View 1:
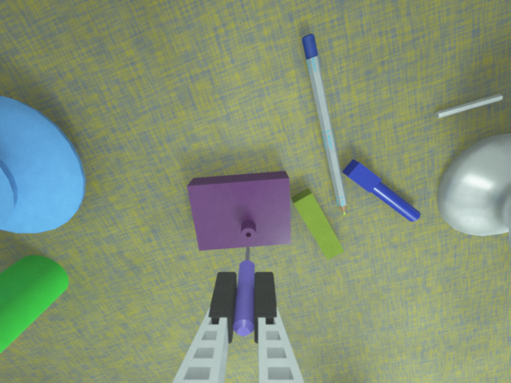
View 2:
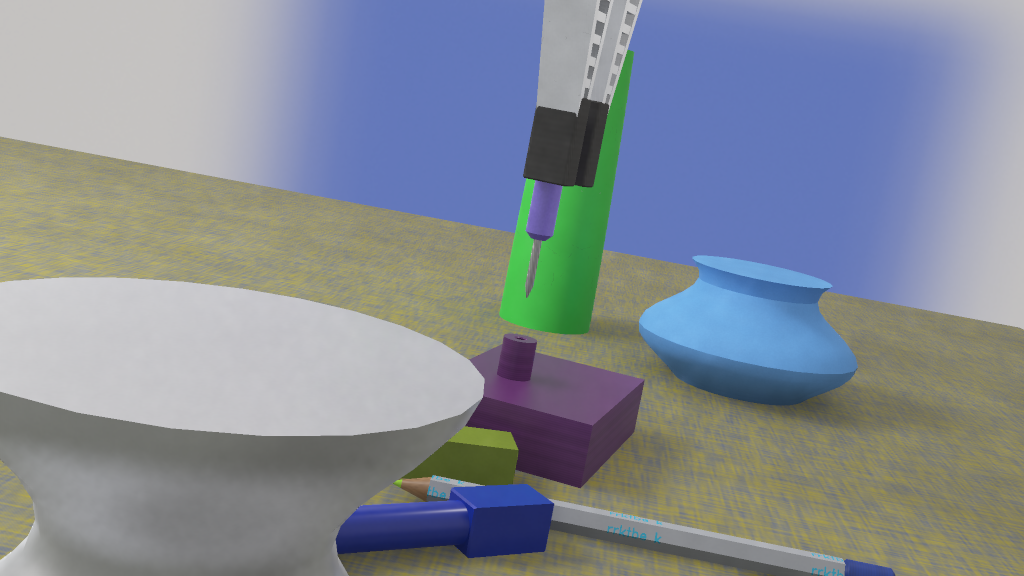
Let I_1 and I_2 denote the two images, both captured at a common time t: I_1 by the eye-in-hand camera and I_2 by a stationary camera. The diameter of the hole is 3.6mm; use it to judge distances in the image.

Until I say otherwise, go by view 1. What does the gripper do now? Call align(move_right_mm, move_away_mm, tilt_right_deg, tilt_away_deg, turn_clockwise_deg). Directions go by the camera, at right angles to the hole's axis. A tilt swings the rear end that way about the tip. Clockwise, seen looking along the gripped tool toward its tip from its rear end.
align(0.0, -0.4, 1, 0, 0)
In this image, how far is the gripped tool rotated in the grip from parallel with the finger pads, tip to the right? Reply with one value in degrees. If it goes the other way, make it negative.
0
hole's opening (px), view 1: (248, 235)
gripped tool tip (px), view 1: (248, 246)
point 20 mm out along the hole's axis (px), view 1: (248, 251)
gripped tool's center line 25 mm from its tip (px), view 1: (246, 270)
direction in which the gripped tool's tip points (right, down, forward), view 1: [0.00, -0.36, 0.93]
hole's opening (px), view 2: (520, 338)
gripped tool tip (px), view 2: (526, 297)
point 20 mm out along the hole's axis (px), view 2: (531, 279)
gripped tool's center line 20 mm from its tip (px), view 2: (538, 238)
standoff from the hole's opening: 13.7 mm
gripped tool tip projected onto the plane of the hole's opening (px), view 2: (519, 337)
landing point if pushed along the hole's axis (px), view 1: (248, 235)
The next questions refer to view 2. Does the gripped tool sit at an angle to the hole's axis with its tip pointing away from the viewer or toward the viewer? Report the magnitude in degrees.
1° toward
